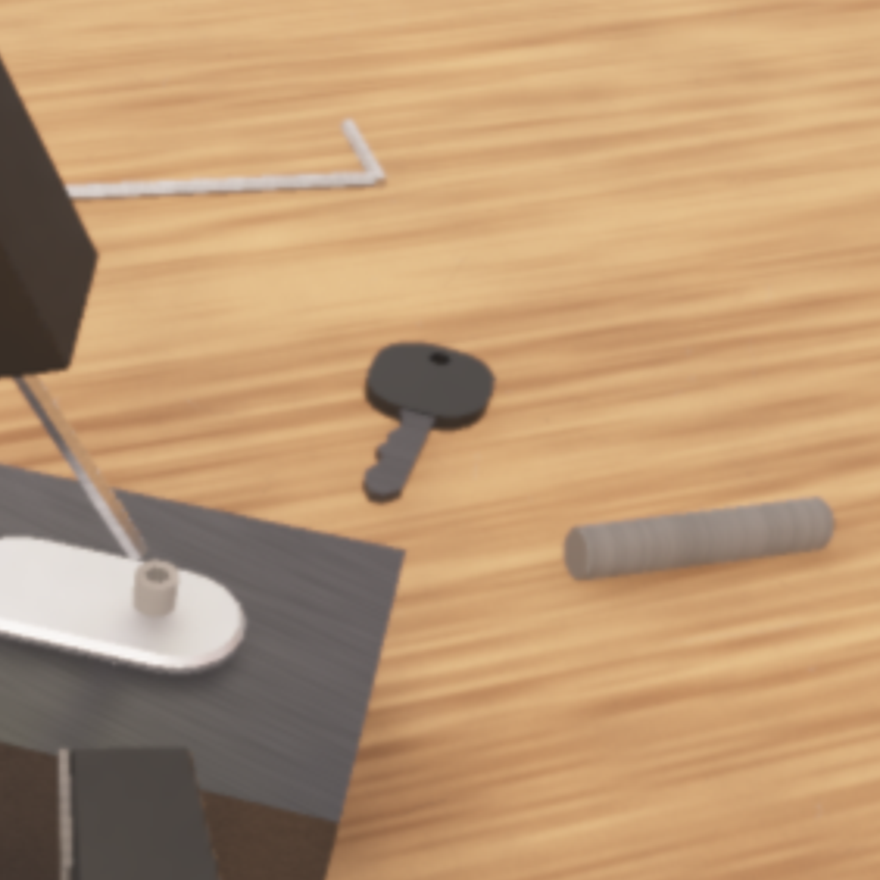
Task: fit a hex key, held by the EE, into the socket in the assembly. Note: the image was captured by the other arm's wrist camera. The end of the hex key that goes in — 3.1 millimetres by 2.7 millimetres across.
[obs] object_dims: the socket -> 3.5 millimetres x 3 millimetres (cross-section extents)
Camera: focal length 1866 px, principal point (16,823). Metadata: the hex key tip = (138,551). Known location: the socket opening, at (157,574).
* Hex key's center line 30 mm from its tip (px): (46,409)
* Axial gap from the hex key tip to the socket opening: 0.8 mm
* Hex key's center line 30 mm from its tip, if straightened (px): (160,357)
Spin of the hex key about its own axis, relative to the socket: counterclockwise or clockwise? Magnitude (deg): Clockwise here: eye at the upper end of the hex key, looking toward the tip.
Unclear from this view: somewhere between 14 degrees clockwise and 35 degrees counterclockwise. I'd look again from closer, or from another side.
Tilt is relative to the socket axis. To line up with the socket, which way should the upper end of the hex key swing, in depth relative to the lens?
Away from the lens
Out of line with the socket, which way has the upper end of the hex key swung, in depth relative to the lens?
Toward the lens
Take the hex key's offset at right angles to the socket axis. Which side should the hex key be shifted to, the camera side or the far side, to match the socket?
The camera side, 3.5 mm.
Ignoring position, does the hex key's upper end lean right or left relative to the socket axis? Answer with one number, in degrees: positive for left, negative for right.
26
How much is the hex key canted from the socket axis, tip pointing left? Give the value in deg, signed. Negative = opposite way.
-26
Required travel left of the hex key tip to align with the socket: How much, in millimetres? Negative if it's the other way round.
-2.8
